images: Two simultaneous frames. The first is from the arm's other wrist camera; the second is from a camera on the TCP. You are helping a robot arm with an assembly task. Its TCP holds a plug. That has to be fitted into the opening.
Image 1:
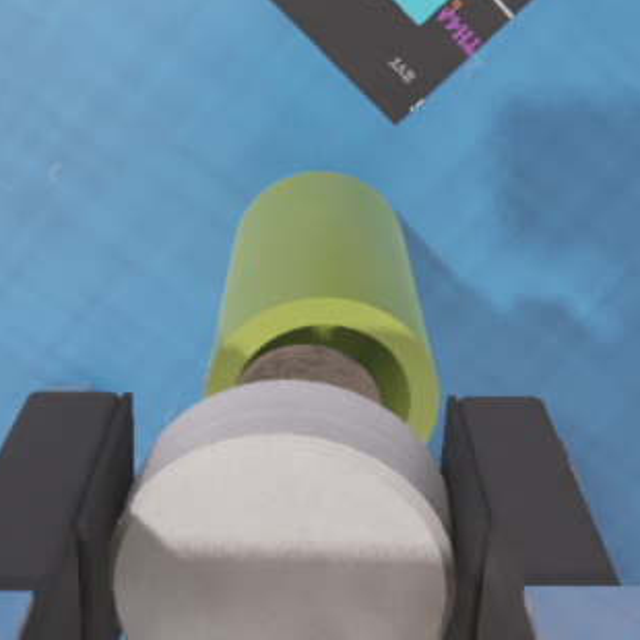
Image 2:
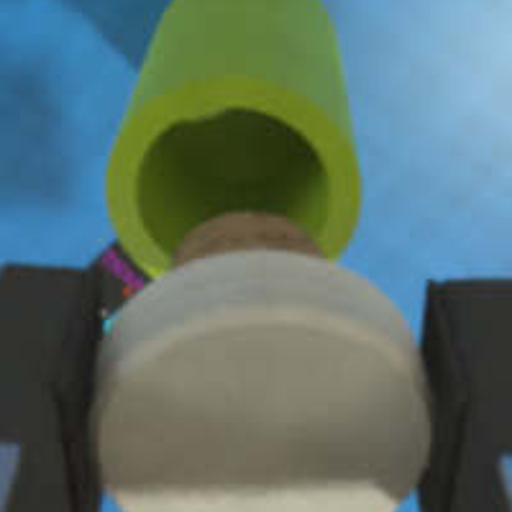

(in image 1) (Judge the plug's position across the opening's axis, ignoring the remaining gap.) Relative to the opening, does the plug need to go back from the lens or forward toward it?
Back from the lens, 5.5 mm.
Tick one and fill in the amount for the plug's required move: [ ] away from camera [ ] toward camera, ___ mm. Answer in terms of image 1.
Away from camera, 5.5 mm
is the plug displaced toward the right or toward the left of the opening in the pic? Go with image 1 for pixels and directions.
toward the left
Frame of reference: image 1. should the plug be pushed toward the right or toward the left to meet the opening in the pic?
toward the right
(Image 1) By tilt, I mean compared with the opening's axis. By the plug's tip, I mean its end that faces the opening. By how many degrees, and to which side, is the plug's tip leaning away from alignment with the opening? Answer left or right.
4 degrees, right
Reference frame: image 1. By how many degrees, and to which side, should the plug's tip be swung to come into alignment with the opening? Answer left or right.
4 degrees, left
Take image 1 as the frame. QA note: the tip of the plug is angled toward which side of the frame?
Right
